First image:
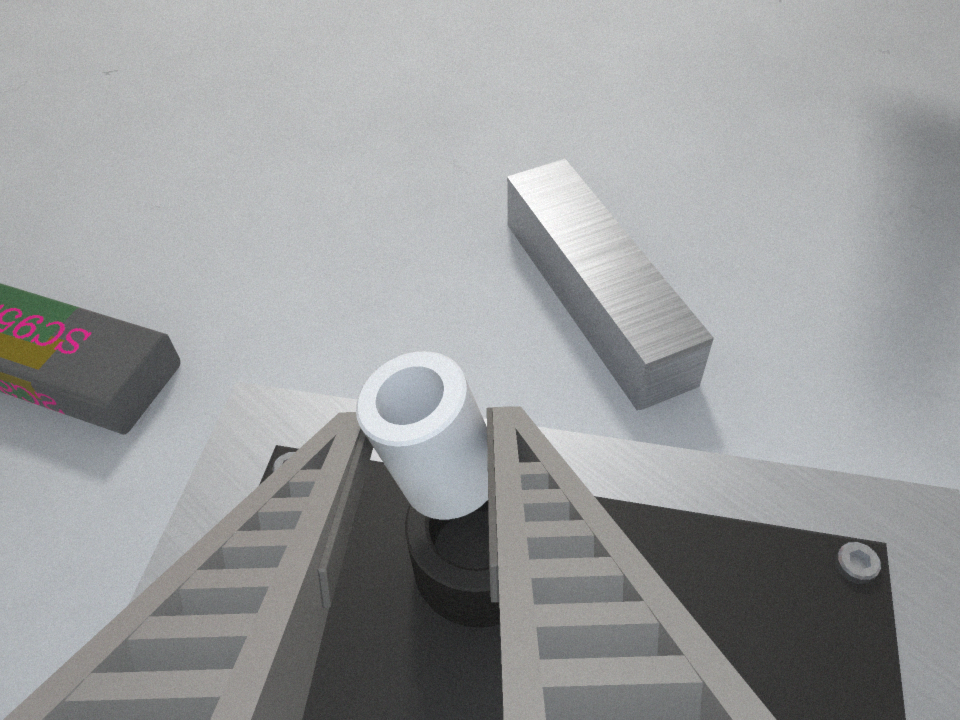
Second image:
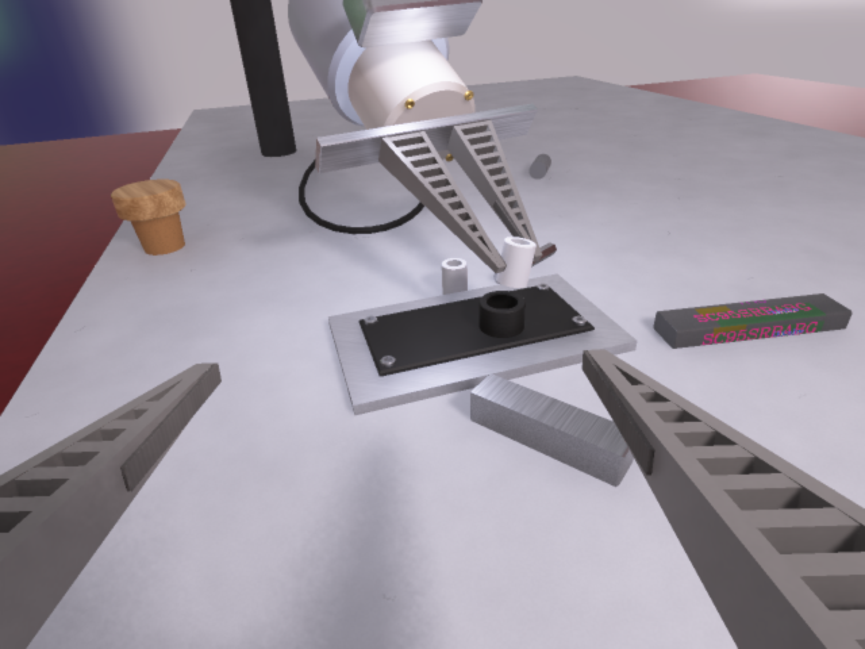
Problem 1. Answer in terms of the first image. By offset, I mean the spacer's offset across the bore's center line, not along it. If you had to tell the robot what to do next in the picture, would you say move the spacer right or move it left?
I'd say move it right.

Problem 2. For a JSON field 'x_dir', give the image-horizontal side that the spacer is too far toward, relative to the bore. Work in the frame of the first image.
left

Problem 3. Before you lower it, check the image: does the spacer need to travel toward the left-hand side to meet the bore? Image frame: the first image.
No

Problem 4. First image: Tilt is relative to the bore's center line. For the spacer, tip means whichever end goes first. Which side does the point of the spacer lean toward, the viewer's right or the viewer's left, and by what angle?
The viewer's right, 12°

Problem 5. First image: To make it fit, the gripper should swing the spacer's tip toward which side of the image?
Left

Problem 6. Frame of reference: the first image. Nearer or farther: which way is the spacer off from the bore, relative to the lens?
Farther

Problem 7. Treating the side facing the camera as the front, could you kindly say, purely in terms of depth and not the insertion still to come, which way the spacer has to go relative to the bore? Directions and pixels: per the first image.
Toward the front
